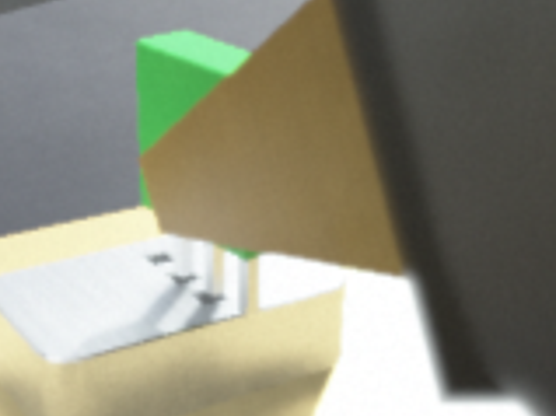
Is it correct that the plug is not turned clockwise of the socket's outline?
Yes

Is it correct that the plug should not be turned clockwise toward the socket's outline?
No

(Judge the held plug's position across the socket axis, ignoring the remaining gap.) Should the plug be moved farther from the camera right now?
Yes

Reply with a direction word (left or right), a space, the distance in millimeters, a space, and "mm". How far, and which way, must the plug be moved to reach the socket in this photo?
left 4.8 mm
